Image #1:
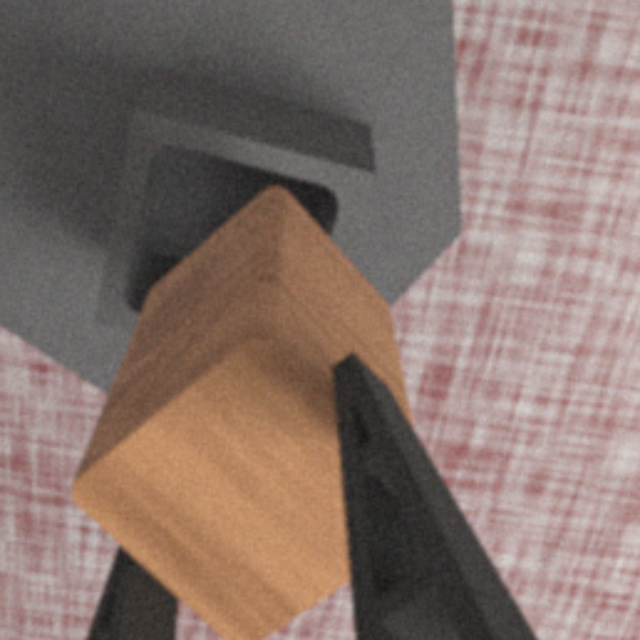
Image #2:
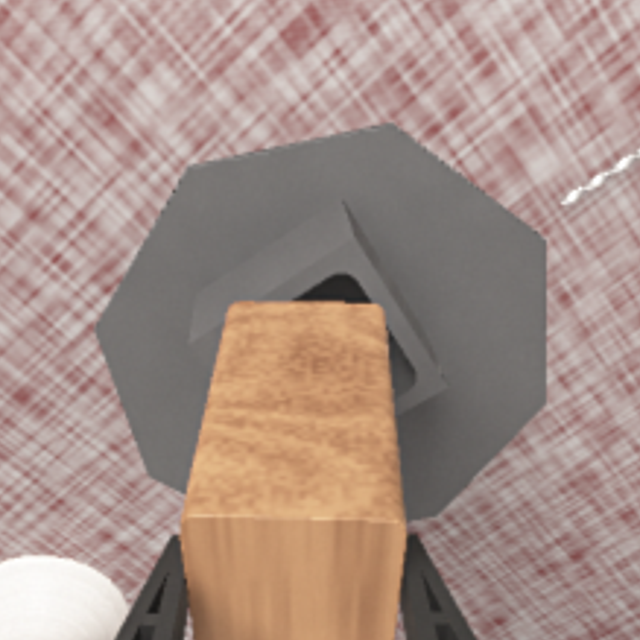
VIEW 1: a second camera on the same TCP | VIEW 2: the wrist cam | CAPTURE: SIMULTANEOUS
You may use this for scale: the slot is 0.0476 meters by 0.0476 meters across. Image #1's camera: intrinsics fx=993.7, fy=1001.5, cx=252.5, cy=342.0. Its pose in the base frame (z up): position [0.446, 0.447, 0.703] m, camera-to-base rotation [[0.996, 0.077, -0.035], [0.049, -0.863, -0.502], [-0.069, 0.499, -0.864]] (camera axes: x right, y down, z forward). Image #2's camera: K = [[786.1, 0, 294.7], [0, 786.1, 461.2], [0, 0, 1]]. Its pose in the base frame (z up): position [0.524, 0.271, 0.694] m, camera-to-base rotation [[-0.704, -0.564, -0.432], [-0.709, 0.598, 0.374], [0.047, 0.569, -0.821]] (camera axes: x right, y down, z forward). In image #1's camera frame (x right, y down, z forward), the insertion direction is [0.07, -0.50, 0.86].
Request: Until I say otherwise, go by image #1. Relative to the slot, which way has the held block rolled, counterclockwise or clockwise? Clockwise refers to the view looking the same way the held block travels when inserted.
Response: Clockwise
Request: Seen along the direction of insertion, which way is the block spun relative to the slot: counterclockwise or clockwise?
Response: It's spun clockwise.
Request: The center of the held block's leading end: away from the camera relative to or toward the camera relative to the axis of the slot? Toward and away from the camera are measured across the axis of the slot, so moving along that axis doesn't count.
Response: Away
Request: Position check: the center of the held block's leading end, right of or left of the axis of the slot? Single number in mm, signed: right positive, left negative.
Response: 12
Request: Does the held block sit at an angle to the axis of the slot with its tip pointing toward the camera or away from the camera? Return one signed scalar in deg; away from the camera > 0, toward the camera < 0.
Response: 6
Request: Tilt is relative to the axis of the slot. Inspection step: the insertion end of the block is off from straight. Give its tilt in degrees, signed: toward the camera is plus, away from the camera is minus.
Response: -6°
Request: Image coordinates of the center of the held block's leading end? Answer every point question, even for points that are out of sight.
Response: [269, 305]
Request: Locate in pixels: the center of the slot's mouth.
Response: [227, 252]
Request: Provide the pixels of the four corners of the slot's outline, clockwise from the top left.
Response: [154, 139], [345, 190], [293, 353], [119, 308]
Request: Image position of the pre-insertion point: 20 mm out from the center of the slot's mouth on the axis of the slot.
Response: [220, 288]
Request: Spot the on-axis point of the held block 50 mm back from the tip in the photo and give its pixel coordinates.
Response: [259, 403]
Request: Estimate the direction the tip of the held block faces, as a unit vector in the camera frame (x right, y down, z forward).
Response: [0.05, -0.40, 0.91]
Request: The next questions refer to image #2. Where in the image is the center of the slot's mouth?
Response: [321, 366]
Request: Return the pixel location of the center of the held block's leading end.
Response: [305, 370]
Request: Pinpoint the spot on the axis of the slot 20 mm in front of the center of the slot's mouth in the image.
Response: [327, 398]
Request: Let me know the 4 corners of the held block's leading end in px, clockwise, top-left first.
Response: [226, 300], [385, 303], [376, 432], [234, 428]
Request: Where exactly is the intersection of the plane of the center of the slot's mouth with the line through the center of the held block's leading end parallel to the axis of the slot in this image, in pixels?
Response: [301, 336]
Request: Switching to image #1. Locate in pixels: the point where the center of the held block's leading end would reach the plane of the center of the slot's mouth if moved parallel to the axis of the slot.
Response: [273, 265]
